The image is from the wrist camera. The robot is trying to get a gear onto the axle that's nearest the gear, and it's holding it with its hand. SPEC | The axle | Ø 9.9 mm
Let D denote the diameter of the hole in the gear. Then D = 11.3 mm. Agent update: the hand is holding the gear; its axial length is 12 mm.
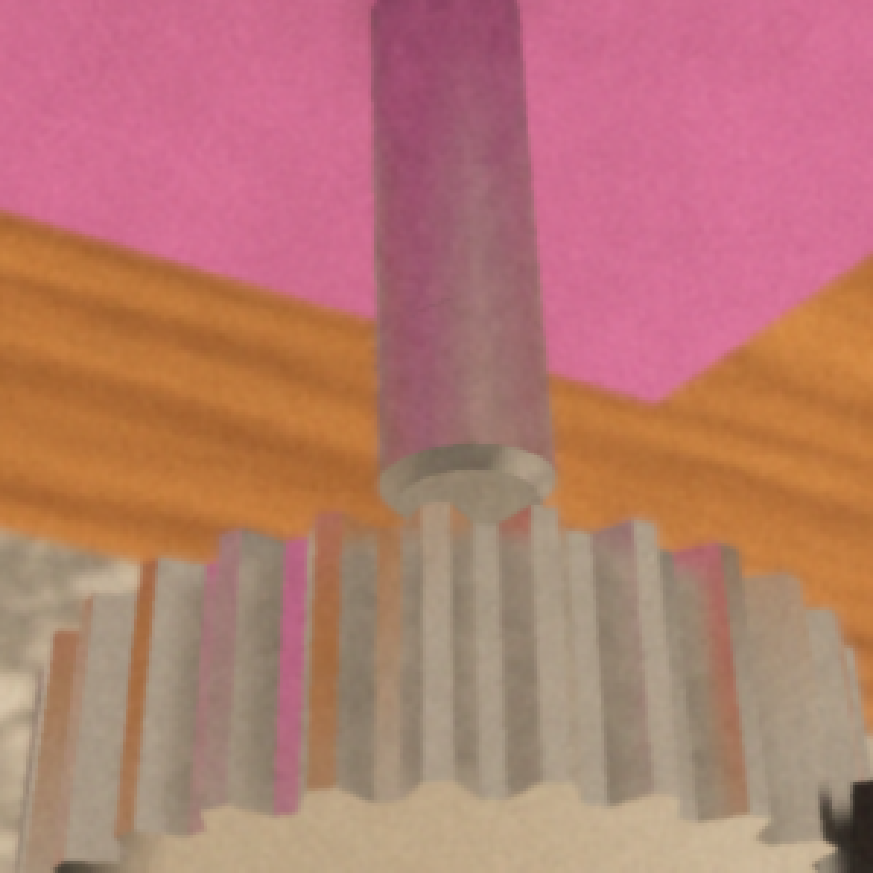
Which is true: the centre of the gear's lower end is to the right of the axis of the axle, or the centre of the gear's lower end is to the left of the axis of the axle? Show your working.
Leading end at (447, 693), axle at (468, 502)
Gap along the axis ≈ 9.9 mm
Pushed straight on, it lands at (440, 508)
Its miss has a component of 27.5 px to the left
Scale that way ≈ 18.16 px/mm
Offset = 27.5 / 18.16 = 1.5 mm
So: Left
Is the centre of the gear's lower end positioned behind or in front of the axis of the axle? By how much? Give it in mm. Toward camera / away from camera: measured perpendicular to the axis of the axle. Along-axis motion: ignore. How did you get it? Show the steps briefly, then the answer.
Leading end at (447, 693), axle at (468, 502)
Gap along the axis ≈ 9.9 mm
Pushed straight on, it lands at (440, 508)
Its miss has a component of 4.5 px away from the viewer
Scale that way ≈ 8.1 px/mm
Offset = 4.5 / 8.1 = 0.6 mm
So: Behind, 0.6 mm
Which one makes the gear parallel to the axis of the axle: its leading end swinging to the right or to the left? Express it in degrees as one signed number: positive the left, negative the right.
1
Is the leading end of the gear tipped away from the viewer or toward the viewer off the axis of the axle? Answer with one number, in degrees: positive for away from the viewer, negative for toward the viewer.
1
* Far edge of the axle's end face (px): (469, 533)
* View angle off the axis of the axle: 65 deg
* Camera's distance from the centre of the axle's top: 12.2 cm
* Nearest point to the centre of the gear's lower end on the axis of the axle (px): (477, 687)
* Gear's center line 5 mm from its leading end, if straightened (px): (451, 795)
